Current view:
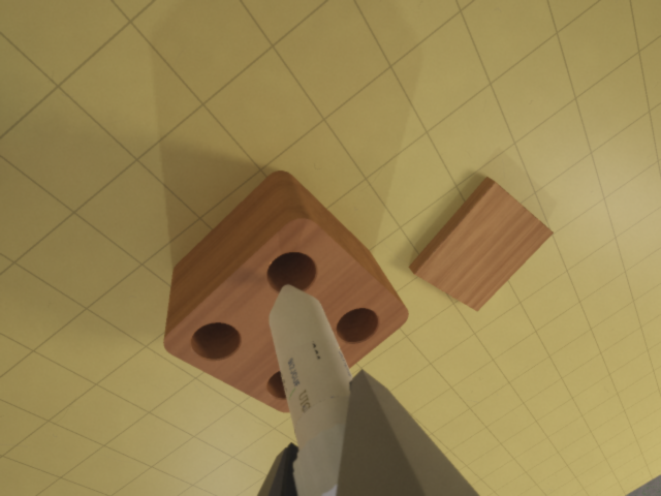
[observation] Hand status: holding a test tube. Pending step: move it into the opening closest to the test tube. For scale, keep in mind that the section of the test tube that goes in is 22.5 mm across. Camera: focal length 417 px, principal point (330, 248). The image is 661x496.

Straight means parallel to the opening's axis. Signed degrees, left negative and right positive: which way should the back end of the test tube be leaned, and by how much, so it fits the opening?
-2°

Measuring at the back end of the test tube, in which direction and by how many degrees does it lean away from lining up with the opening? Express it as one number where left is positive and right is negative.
-2°

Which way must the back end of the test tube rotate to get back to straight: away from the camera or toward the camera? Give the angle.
Away from the camera, 2°

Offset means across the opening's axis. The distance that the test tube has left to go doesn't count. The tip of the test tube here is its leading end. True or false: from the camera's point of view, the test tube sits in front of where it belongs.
False

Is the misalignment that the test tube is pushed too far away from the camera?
Yes

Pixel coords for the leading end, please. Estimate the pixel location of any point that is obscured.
(287, 290)

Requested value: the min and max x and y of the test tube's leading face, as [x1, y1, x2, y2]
[281, 284, 293, 295]

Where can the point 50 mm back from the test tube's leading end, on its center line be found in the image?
(313, 367)

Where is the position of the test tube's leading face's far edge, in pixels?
(288, 294)

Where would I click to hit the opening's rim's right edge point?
(315, 267)

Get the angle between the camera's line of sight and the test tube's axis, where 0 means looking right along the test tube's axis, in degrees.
35 degrees

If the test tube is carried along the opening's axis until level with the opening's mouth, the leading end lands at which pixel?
(285, 282)

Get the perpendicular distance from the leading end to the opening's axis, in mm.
5.1 mm
